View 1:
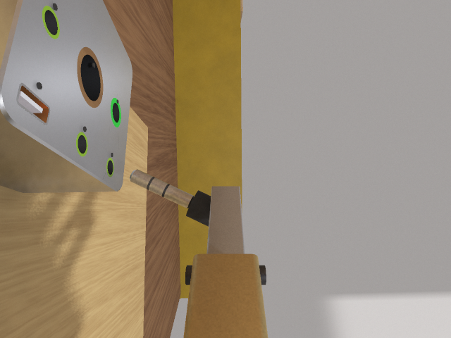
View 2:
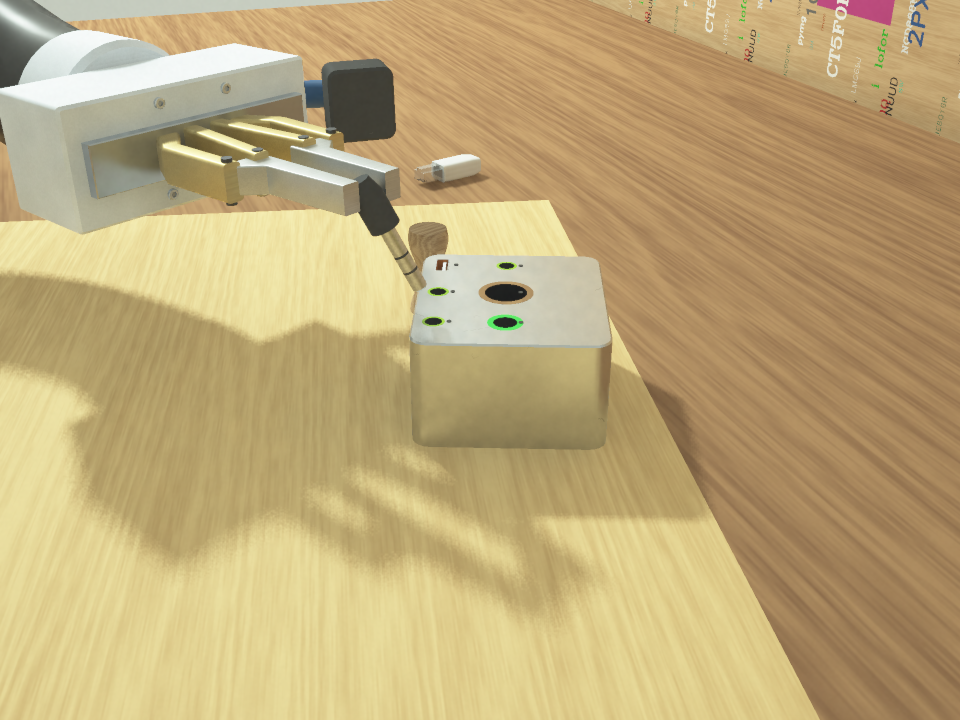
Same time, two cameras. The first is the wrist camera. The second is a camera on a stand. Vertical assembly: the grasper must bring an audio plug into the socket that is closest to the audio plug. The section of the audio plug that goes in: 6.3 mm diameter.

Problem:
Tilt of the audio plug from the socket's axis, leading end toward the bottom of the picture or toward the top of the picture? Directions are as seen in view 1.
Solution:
Up
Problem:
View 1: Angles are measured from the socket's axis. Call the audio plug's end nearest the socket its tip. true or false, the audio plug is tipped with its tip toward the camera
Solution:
false
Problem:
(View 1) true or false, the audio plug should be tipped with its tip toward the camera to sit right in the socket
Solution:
true
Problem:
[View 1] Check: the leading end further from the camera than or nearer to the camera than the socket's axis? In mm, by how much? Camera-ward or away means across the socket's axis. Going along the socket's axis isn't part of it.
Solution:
Nearer, 6.1 mm
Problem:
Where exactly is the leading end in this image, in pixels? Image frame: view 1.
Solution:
(132, 174)
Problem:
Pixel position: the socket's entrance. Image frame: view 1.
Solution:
(110, 167)
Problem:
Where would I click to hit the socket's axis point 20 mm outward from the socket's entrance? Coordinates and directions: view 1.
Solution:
(152, 166)
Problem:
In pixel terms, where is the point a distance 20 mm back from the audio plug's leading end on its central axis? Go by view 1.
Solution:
(172, 193)
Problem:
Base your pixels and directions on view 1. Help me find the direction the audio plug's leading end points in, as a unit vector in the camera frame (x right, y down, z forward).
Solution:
[-0.91, -0.42, 0.04]
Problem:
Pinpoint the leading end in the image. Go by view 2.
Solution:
(420, 288)
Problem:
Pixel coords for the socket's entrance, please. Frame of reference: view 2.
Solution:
(433, 321)
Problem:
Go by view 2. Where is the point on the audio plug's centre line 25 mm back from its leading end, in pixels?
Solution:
(391, 237)
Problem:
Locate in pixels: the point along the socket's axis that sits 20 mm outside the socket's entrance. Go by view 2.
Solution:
(432, 275)
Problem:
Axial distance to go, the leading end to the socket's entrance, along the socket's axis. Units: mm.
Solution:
12.2 mm
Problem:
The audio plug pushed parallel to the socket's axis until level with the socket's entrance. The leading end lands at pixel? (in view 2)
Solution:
(421, 316)
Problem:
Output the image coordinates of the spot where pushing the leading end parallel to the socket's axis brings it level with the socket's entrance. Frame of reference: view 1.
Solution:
(105, 175)
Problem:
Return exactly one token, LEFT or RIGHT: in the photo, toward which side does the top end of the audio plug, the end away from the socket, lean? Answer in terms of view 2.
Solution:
LEFT
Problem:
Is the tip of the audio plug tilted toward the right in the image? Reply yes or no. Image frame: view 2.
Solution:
yes
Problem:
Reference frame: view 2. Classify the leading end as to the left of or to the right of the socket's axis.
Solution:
Left
